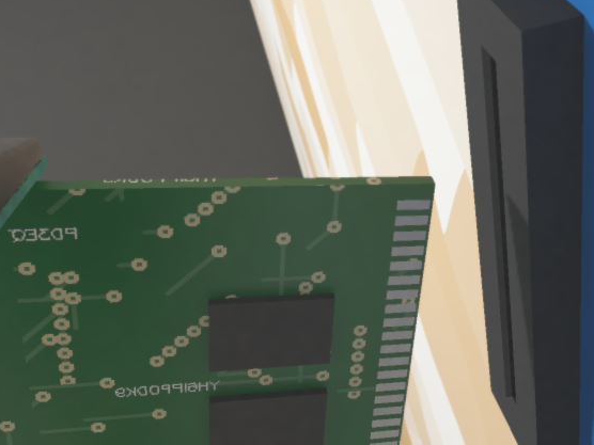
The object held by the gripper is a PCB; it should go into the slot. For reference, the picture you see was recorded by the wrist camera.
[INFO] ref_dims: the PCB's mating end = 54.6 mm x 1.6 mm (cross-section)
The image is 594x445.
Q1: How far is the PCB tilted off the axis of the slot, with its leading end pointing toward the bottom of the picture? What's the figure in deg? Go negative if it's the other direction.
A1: +14
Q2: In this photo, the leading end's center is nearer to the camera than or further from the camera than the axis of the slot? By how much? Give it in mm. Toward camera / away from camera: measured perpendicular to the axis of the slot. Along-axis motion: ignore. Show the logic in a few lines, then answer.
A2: Leading end at (408, 372), slot at (501, 260)
Gap along the axis ≈ 13.6 mm
Pushed straight in, it lands at (510, 336)
Its miss has a component of 16.2 px further from the camera
Scale that way ≈ 1.97 px/mm
Offset = 16.2 / 1.97 = 8.2 mm
Answer: further, 8.2 mm
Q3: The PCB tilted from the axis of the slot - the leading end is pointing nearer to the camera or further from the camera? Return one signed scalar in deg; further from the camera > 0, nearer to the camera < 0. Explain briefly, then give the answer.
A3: If it were straight, the PCB would be seen about 84° from end-on
It's seen about 78° from end-on
Its back end leans 84 - 78 = 6° nearer to the camera, so its leading end points further from the camera
Answer: +6
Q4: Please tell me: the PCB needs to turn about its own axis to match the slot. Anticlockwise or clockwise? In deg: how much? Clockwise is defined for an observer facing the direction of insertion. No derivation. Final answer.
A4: clockwise, 5°
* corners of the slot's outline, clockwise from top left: (483, 52), (493, 64), (515, 412), (507, 398)
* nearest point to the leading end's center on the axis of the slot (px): (392, 296)
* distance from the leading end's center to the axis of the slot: 12.1 mm
